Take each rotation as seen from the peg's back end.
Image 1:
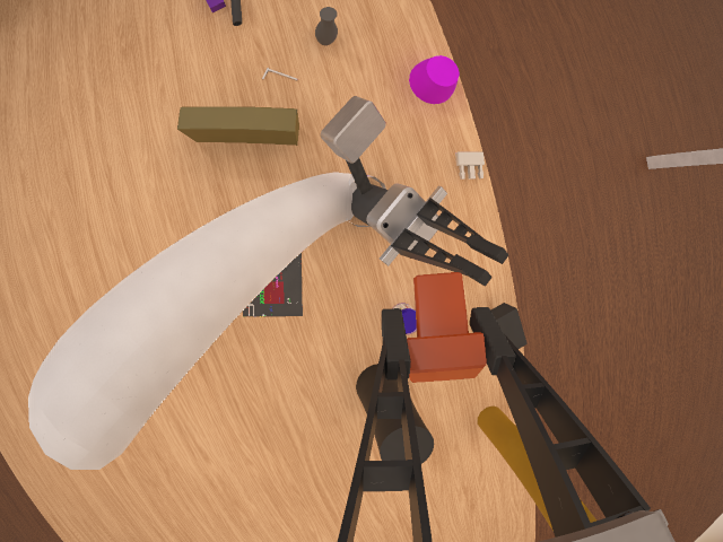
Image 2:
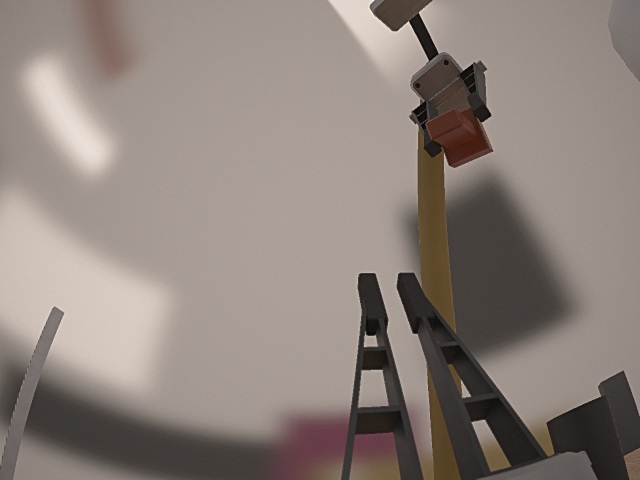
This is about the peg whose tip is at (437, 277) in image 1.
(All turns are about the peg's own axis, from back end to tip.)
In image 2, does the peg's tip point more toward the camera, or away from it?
toward

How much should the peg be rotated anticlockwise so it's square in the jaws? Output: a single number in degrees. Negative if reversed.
-10
